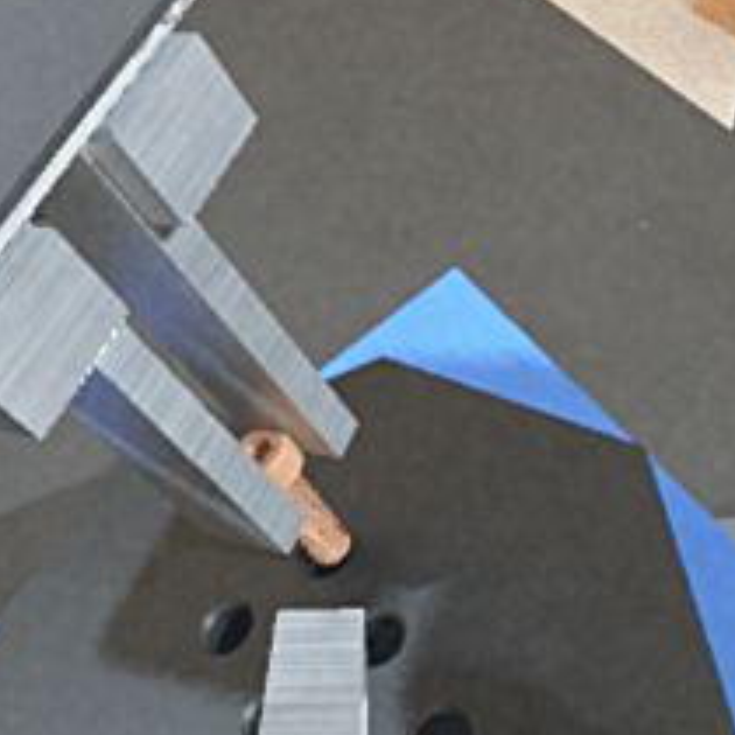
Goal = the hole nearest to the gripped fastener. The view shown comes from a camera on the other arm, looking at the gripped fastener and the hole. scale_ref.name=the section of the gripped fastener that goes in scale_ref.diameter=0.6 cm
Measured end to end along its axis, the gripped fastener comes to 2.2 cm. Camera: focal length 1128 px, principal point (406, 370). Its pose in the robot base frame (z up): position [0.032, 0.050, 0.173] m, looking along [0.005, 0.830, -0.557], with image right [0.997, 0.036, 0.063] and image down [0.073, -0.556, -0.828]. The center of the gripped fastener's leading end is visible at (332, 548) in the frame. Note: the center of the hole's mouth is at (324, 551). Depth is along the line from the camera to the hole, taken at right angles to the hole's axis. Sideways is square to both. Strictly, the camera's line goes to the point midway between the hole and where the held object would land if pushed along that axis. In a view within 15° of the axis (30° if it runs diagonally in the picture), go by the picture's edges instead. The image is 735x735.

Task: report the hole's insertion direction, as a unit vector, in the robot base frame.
[0.47, 0.25, -0.85]
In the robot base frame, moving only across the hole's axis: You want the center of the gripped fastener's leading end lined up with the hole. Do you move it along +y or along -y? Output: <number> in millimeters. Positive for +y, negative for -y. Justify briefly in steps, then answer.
Move right ≈ -1.1 mm, along [0.66, 0.54, 0.52]
Move farther from the camera ≈ 0.9 mm, along [-0.59, 0.80, -0.09]
y: -1.1 × 0.54 + 0.9 × 0.8 = 0.1 mm
Answer: 0.1
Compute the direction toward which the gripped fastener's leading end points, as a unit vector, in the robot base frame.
[0.47, 0.15, -0.87]
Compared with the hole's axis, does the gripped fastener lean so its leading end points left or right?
left
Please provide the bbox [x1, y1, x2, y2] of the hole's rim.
[302, 529, 347, 574]
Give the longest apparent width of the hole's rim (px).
52
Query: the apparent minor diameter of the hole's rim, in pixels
37
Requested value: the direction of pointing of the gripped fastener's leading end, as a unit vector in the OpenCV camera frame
[0.42, 0.67, 0.61]
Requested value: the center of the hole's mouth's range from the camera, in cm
16.3 cm
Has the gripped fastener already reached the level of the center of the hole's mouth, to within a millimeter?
yes
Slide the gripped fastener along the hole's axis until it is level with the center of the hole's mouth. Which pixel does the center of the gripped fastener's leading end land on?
(333, 549)
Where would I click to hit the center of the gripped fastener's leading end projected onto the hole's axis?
(323, 549)
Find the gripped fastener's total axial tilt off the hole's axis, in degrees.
6
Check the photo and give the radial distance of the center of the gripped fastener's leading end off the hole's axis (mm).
1.4
